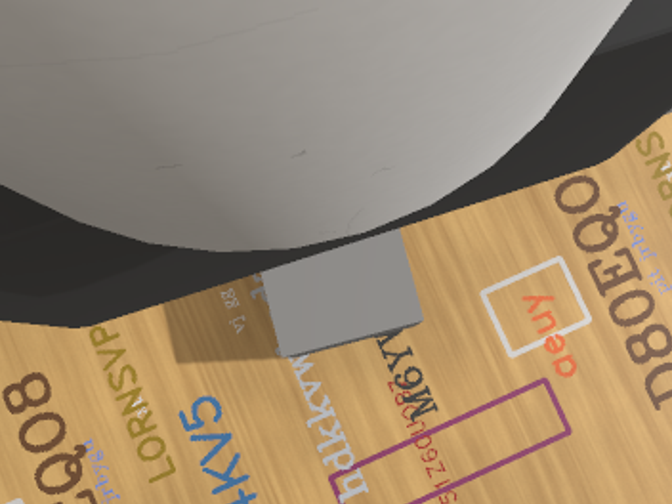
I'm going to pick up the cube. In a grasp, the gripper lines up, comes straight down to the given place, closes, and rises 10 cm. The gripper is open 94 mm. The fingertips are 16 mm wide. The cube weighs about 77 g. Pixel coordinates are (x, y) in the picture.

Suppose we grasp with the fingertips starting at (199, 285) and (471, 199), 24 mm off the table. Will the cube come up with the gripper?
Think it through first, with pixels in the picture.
Way in: clear.
The fingers overlap it by 20 mm from their tips.
Width at the pads: 44 mm
Once gripped, the pads press on it head-on.
Weight: about 77 g
Center of mass: (337, 276), 11 mm horizontally from the middle of where it's gripped
The pads can hold that.
Answer: Yes.
